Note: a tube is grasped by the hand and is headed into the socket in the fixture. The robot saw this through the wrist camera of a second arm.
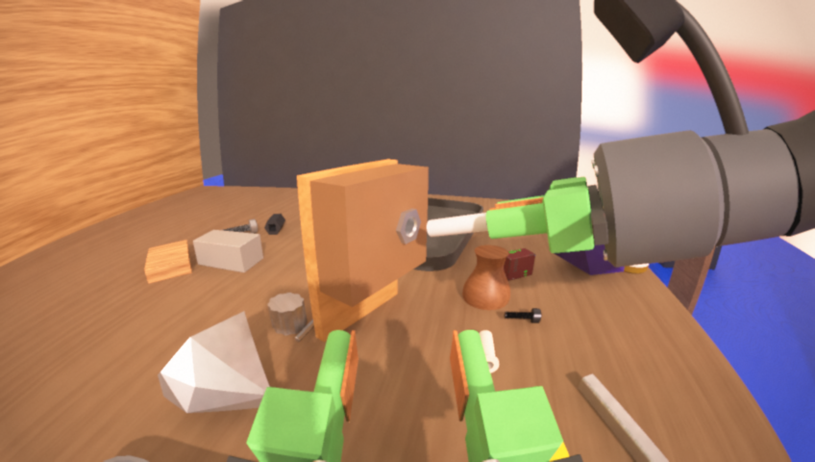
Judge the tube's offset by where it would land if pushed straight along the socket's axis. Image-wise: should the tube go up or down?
Down
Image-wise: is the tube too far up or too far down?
Too far up
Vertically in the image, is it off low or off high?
High
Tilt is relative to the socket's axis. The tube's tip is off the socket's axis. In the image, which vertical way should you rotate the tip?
Up
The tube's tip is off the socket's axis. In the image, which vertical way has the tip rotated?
Down
